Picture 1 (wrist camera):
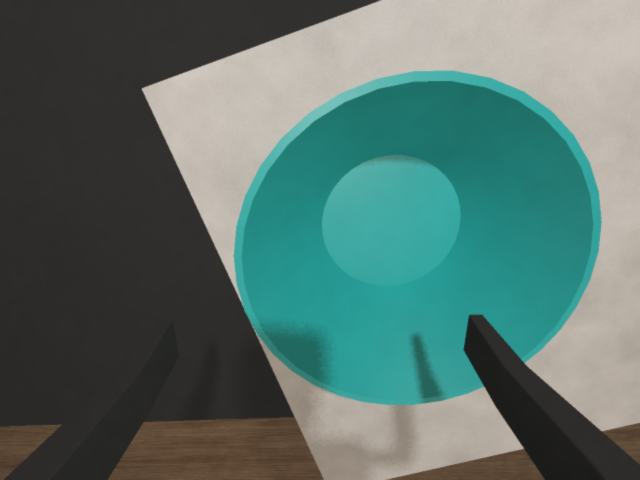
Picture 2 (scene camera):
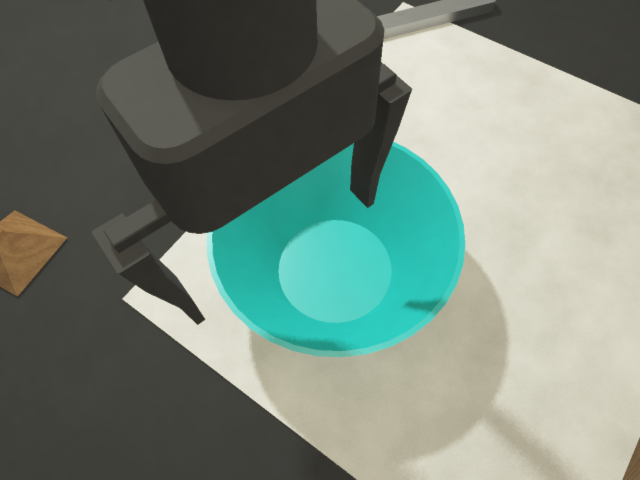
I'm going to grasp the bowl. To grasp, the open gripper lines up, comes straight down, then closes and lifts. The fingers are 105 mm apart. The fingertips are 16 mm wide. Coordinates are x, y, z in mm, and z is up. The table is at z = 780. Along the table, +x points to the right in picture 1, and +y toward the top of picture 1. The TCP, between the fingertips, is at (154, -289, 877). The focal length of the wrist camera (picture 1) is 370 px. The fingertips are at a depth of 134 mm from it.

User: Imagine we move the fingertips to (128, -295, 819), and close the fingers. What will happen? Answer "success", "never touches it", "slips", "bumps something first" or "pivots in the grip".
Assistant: pivots in the grip
